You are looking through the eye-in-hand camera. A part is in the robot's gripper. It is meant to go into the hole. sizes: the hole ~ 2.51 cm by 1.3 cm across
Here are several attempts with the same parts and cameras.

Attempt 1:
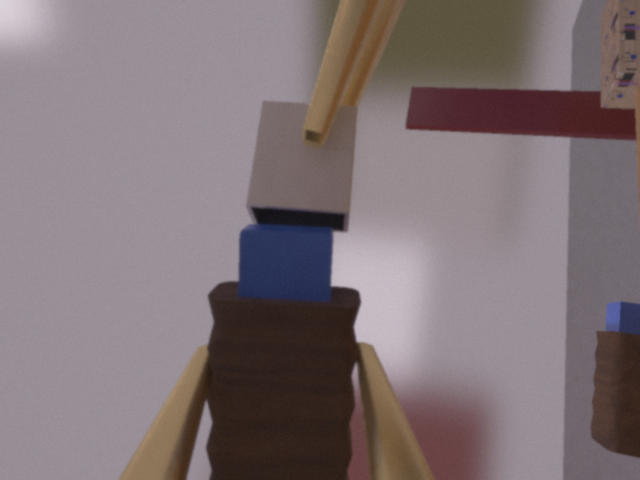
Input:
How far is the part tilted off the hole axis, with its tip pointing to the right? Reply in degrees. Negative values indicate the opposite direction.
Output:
-5
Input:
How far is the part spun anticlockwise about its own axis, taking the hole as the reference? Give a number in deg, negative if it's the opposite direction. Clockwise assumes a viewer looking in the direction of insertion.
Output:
-2
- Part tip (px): (288, 228)
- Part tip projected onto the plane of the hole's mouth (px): (290, 212)

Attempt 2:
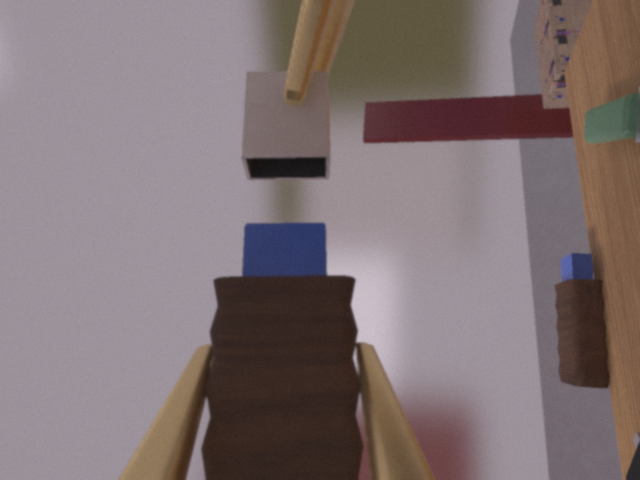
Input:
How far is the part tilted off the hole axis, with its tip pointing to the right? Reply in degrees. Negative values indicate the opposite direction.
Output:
0
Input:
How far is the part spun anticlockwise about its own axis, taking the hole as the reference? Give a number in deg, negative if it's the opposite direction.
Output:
0
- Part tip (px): (286, 230)
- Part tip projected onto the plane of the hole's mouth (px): (287, 168)

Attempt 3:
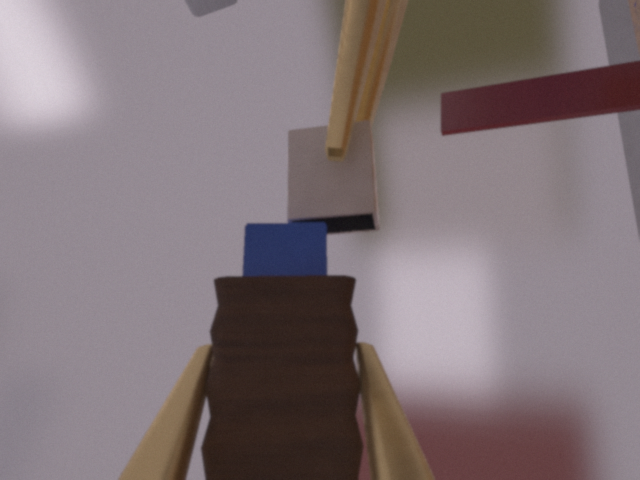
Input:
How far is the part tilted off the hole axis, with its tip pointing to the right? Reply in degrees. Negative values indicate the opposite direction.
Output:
0
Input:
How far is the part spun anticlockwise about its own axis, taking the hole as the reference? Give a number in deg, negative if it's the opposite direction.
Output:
-11
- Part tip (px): (286, 230)
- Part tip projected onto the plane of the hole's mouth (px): (287, 219)

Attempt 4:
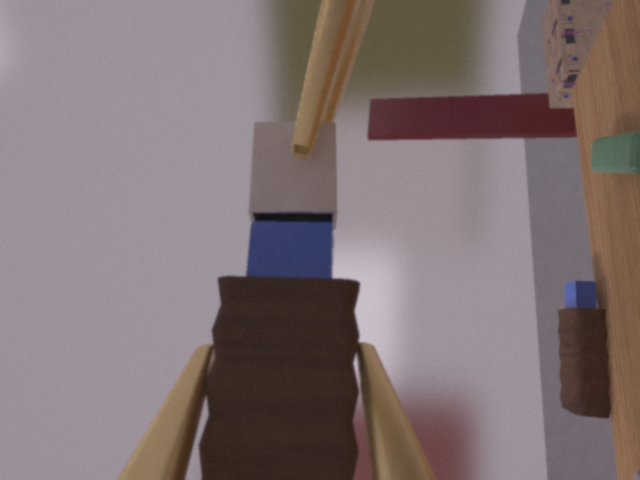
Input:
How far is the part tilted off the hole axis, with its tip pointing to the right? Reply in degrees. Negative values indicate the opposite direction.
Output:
2
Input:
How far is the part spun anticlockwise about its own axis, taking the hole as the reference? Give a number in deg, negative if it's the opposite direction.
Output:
3
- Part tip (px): (293, 228)
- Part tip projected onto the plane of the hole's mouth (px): (294, 209)

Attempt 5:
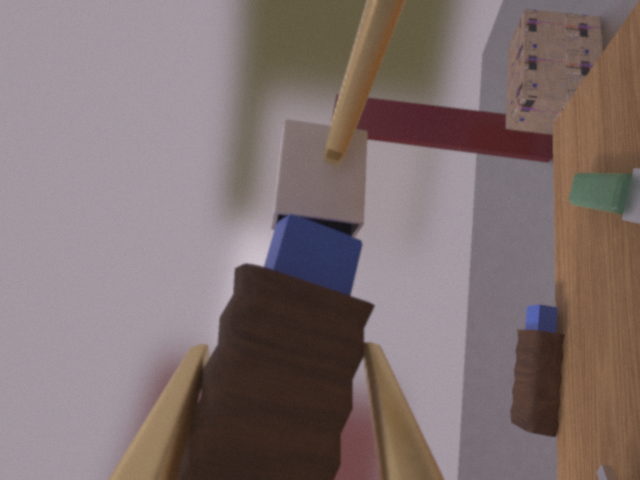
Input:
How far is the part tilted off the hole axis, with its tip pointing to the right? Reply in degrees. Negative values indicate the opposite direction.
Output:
10
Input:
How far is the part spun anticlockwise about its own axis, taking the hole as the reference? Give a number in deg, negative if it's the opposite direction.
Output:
-15
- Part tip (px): (319, 230)
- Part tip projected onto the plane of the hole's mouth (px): (320, 217)

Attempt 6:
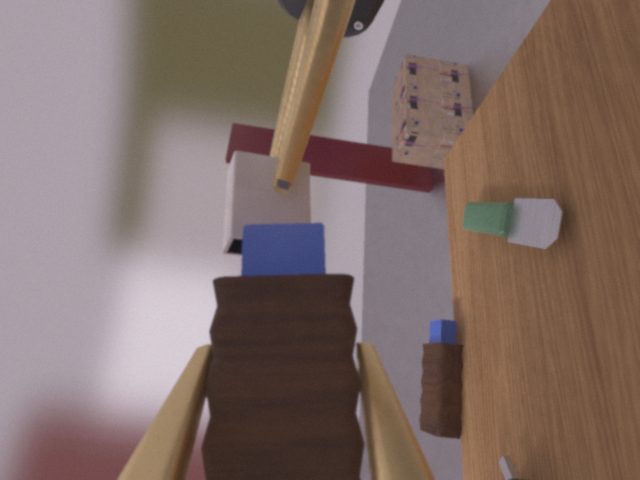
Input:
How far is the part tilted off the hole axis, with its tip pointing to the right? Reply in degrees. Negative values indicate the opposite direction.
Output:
0
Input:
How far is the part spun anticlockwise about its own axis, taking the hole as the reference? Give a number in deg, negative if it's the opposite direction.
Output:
20
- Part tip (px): (284, 231)
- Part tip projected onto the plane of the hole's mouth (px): (284, 227)

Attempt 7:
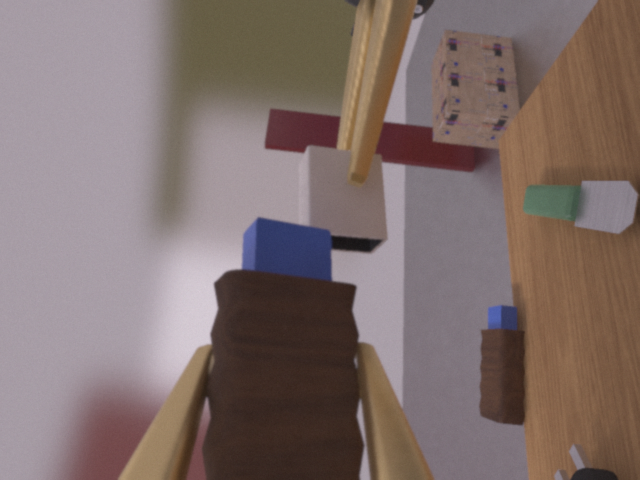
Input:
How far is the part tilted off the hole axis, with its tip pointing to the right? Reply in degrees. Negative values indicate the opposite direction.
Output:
0
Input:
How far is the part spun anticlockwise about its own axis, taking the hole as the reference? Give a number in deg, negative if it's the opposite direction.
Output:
-11
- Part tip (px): (287, 230)
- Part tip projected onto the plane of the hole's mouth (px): (287, 221)

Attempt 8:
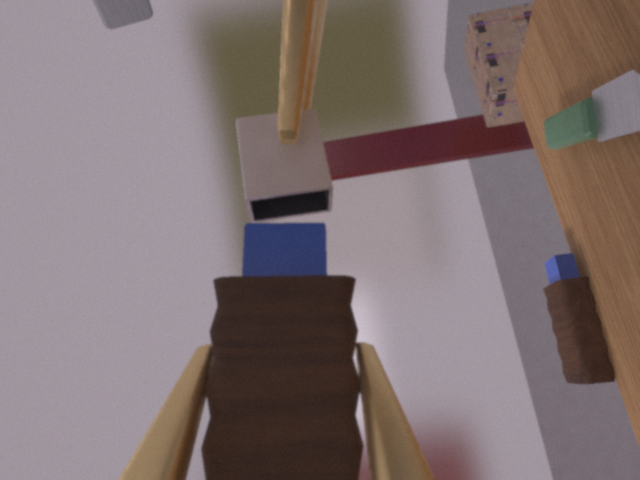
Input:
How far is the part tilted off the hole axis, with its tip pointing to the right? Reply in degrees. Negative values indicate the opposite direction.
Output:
9
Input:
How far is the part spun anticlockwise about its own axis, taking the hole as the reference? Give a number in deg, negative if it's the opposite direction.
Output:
1
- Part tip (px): (286, 230)
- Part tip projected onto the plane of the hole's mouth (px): (281, 199)
